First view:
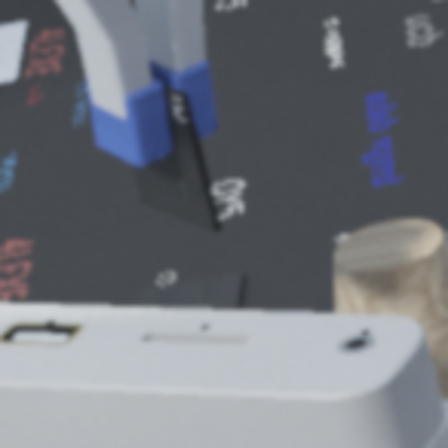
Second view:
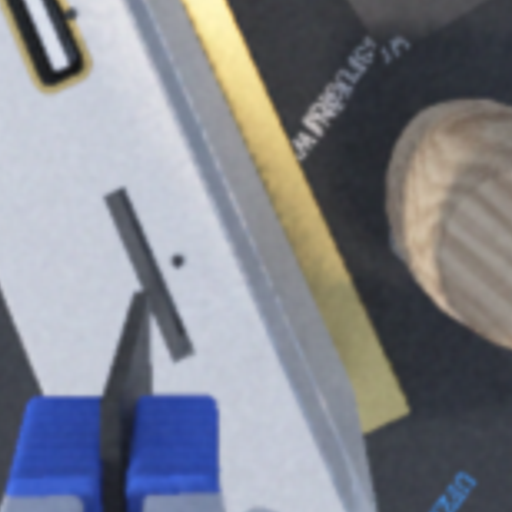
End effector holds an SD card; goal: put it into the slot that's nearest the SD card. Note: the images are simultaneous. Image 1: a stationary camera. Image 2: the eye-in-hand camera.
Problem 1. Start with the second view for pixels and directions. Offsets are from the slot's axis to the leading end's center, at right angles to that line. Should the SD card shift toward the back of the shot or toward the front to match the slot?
Toward the front

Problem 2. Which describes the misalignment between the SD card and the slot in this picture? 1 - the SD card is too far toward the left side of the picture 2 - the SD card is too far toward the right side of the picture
2

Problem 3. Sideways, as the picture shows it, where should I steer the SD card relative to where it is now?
Further left

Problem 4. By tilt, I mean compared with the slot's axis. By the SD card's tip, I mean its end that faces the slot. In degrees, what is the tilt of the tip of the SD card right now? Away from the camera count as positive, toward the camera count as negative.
-3.5°

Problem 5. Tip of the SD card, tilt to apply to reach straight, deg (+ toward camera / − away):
-3.5°

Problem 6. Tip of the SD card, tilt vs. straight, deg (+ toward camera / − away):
3.5°

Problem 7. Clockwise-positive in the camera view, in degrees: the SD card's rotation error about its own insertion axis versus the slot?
23.2°

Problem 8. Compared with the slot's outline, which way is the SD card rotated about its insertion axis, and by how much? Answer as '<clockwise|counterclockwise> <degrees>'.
clockwise 23.2
